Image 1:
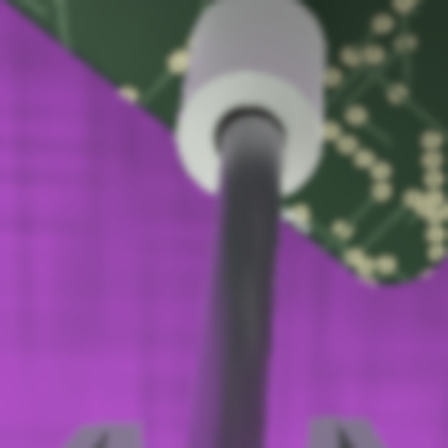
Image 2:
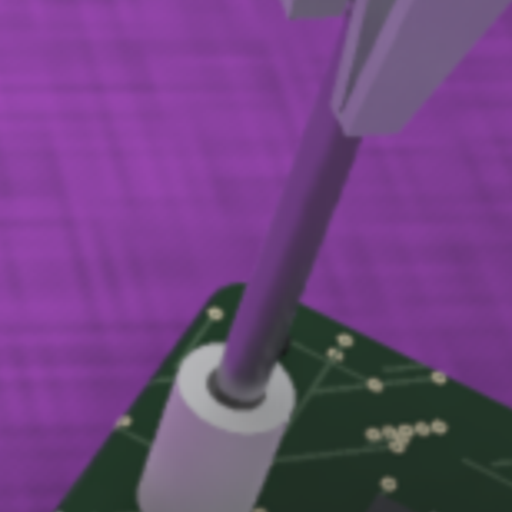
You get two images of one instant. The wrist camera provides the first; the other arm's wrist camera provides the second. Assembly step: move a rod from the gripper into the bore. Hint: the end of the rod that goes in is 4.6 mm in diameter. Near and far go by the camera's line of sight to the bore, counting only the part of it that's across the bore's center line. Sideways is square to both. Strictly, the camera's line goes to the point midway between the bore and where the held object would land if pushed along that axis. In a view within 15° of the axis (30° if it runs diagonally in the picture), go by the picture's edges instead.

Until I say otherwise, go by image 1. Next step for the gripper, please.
It's lined up and straight, so guide it straight in.
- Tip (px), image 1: (253, 145)
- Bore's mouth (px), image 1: (249, 138)
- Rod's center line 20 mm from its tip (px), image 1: (241, 275)
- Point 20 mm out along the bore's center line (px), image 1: (237, 265)
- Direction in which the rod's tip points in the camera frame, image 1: [-0.07, -0.48, 0.87]
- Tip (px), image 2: (241, 380)
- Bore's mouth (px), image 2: (236, 387)
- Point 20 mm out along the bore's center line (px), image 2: (294, 232)
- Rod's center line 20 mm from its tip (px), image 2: (299, 224)
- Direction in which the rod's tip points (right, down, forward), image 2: [-0.08, 0.66, 0.75]
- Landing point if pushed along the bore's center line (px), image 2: (237, 390)
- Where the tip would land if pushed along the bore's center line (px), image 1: (253, 138)
